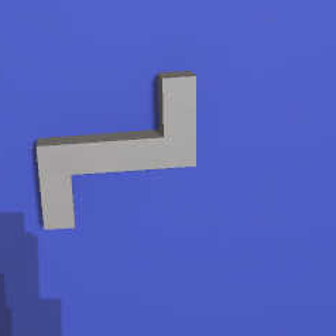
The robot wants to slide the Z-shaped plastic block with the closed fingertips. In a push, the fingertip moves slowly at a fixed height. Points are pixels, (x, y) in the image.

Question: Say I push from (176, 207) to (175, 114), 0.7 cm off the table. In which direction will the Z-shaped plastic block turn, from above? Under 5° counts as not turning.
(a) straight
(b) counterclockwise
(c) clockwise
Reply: b
